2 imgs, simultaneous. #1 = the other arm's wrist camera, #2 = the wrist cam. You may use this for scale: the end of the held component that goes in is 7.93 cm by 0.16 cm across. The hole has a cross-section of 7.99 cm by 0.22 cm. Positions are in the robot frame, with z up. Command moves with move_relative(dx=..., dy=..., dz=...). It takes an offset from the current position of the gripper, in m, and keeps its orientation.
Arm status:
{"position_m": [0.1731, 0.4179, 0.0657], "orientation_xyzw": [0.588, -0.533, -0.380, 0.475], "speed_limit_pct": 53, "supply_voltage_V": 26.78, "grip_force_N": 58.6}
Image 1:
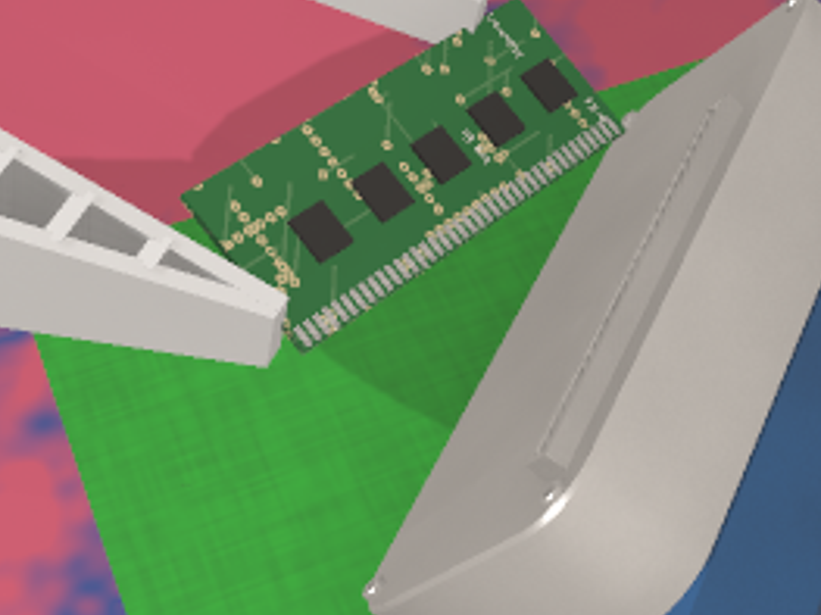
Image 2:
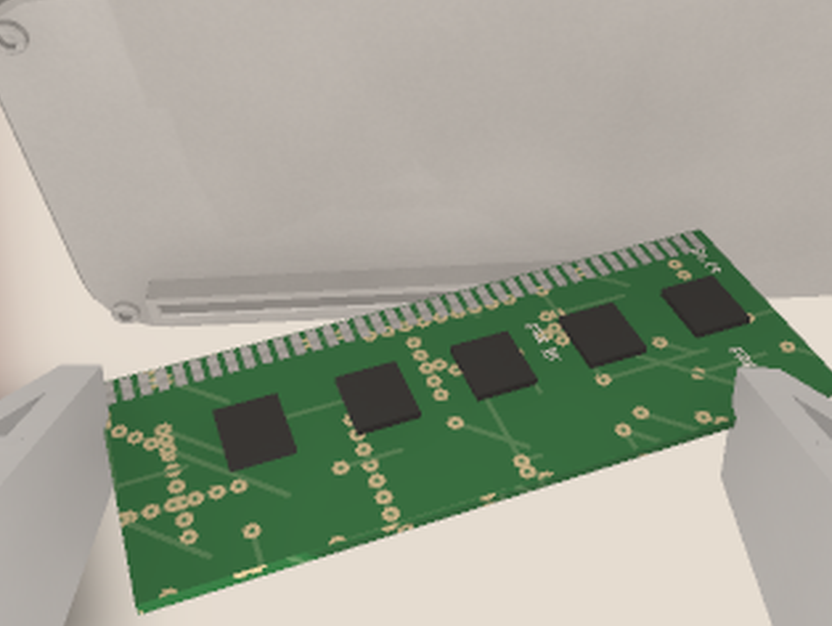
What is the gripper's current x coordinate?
0.1731 m

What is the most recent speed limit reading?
53%
